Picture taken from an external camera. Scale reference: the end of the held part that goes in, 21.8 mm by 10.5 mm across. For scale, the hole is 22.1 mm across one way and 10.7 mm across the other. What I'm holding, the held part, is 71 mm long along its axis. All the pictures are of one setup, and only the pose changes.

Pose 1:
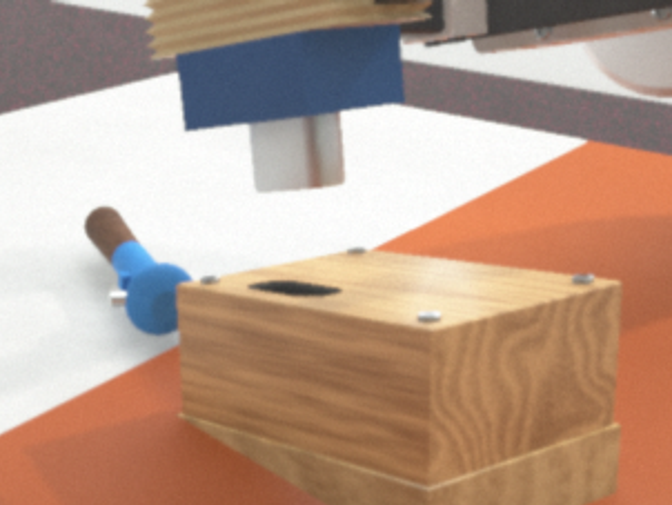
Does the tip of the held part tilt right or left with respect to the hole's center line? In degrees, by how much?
Right, 4°
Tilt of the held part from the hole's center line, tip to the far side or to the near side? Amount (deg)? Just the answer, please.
Near side, 4°
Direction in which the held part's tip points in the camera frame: [0.13, 0.95, 0.28]
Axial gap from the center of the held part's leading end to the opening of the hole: 20.8 mm

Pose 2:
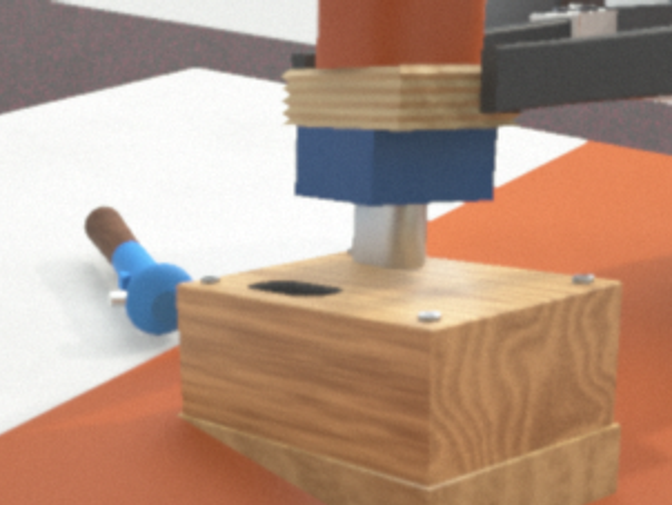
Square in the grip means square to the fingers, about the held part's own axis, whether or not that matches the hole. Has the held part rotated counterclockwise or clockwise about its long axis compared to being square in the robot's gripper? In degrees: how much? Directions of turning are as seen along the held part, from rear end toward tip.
Clockwise, 14°
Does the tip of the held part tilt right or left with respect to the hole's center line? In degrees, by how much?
Left, 3°
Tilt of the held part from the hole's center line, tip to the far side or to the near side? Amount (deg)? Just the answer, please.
Near side, 3°
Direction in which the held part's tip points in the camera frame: [0.01, 0.95, 0.31]
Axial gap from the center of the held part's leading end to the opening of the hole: 0.6 mm

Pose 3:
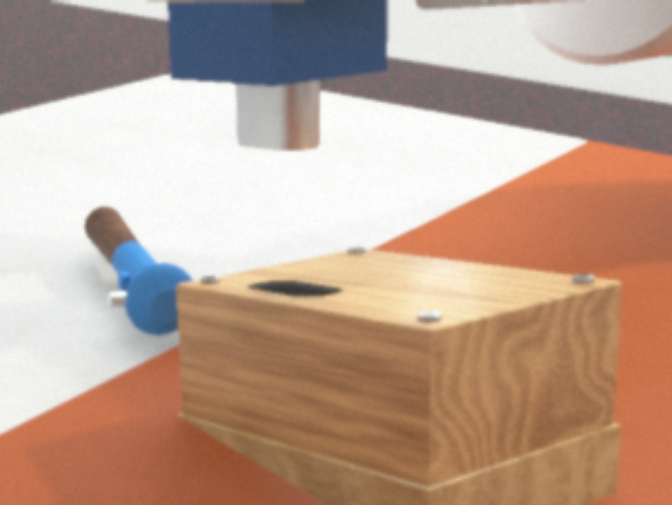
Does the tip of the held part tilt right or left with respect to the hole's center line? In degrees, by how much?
0°
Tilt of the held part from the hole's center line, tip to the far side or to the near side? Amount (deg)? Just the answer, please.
Far side, 3°
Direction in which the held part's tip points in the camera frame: [0.06, 0.92, 0.39]
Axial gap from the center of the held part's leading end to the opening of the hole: 29.1 mm
